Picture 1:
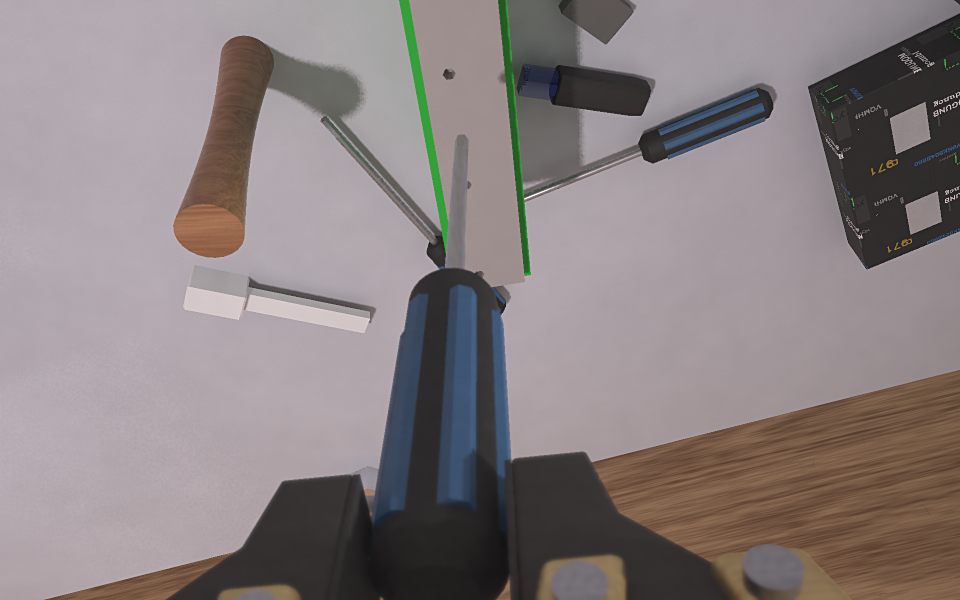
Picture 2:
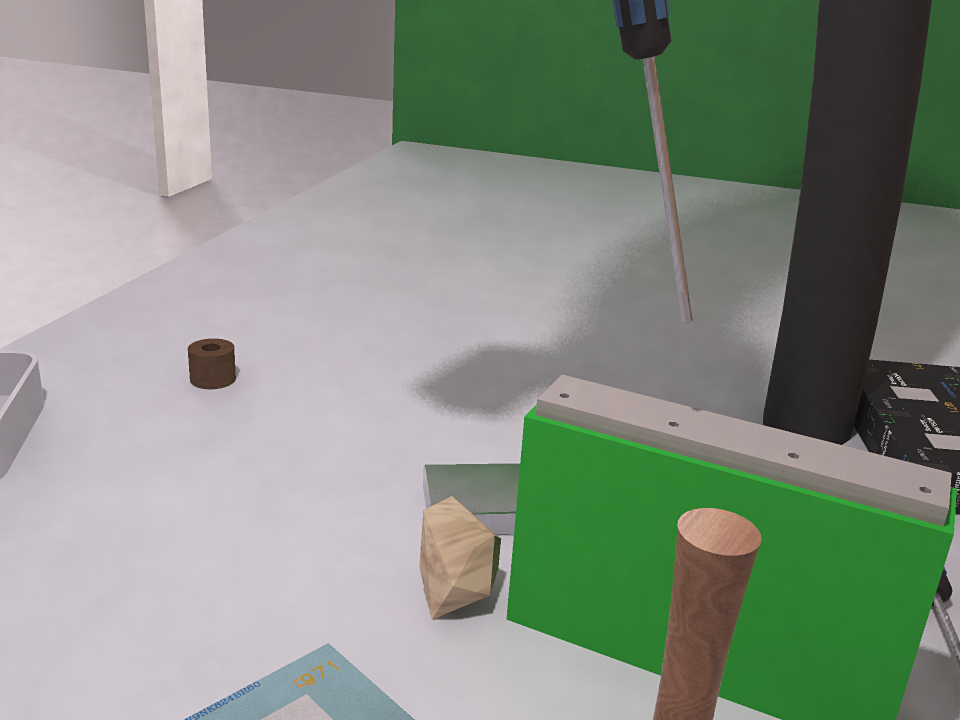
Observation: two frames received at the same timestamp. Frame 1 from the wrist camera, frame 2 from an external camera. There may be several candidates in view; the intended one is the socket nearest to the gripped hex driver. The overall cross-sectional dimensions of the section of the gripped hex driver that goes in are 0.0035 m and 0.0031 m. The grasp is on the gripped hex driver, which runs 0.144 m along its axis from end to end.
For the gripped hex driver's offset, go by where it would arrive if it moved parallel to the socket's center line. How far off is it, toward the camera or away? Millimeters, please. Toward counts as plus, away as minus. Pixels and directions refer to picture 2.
-1 mm
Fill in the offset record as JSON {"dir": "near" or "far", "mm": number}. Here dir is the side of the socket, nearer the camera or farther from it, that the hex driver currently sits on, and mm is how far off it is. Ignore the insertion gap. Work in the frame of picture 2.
{"dir": "far", "mm": 1}
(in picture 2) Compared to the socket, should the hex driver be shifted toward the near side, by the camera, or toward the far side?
Toward the near side, 1 mm.
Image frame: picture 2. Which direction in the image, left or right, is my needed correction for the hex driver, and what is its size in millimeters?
Right, 1 mm
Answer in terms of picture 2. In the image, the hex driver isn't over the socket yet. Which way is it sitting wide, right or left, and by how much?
Left, 1 mm
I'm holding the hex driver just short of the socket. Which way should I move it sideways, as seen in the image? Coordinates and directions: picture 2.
Right.
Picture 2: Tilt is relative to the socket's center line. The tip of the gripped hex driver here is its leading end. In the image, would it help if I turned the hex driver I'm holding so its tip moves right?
No
